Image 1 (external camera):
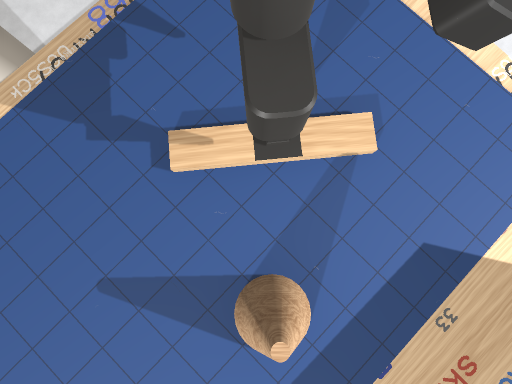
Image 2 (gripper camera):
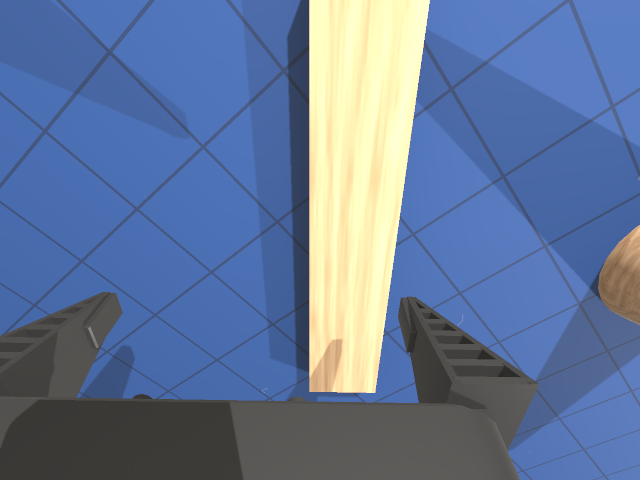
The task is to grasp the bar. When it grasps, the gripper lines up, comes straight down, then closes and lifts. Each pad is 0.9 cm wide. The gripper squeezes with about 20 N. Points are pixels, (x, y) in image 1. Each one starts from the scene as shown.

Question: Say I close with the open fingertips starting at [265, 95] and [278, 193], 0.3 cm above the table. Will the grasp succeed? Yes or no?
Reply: Yes

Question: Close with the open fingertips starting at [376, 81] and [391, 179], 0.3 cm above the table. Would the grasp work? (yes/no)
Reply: no

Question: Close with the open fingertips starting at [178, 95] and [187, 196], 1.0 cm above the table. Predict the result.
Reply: It's held firmly, and lifts cleanly.

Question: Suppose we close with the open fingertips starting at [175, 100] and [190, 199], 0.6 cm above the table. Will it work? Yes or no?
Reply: Yes

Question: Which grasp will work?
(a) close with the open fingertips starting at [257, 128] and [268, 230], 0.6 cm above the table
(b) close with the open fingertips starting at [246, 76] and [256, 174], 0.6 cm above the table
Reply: (b)

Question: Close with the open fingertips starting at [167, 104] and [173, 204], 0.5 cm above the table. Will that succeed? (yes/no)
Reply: yes
